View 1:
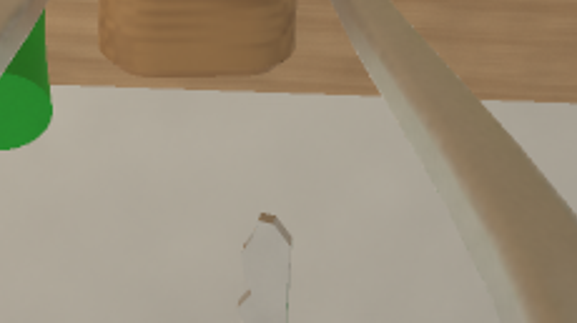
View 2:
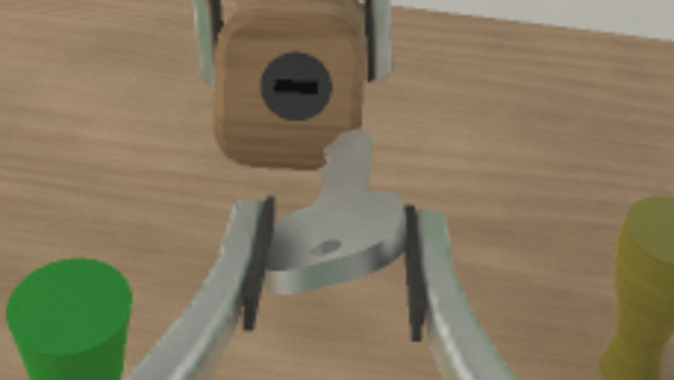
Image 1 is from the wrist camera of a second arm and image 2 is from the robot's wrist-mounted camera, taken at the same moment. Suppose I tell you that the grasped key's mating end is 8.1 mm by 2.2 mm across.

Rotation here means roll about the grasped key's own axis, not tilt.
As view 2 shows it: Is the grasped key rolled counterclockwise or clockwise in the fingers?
Counterclockwise
